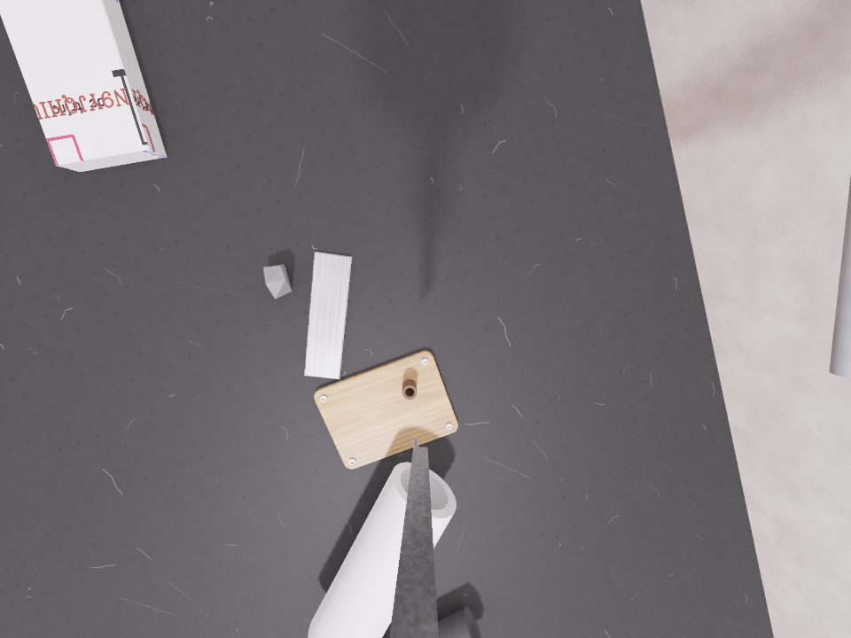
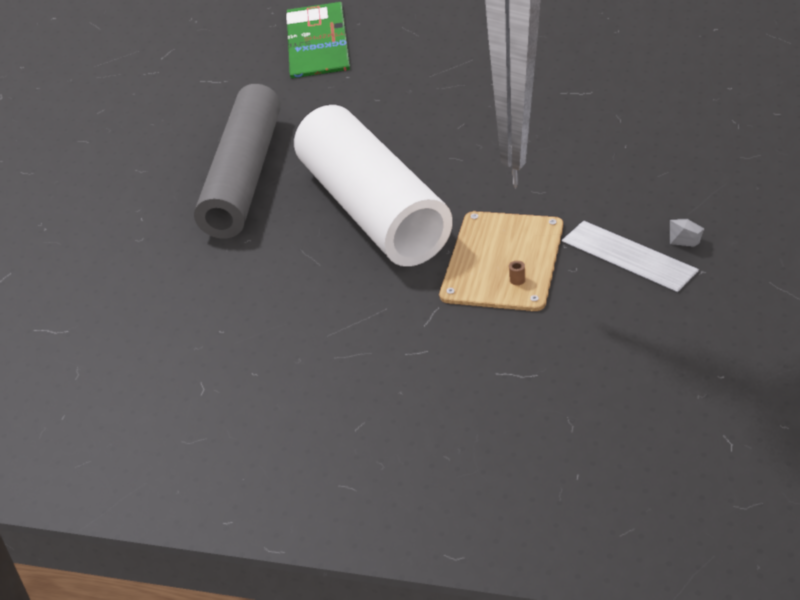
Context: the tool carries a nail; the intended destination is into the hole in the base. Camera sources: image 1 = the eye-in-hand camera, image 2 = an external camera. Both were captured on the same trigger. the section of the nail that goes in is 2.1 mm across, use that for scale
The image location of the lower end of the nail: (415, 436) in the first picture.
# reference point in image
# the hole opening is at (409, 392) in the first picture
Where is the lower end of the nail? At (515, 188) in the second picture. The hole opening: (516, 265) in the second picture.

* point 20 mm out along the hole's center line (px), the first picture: (410, 409)
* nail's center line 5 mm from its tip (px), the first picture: (415, 443)
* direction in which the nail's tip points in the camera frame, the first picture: [-0.07, -0.17, 0.98]
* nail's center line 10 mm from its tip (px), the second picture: (514, 171)
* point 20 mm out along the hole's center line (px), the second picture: (515, 234)
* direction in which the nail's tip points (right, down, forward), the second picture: [0.11, 0.73, 0.67]
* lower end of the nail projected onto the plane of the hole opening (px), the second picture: (519, 268)
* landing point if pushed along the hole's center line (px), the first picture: (412, 388)

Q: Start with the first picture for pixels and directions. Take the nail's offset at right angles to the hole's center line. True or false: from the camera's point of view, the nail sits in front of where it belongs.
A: True

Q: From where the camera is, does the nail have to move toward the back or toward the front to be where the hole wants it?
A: back

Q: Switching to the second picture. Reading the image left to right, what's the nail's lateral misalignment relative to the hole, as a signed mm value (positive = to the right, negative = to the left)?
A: +1.1 mm

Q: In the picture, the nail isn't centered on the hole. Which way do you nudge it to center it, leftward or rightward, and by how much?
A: Leftward, 1.1 mm
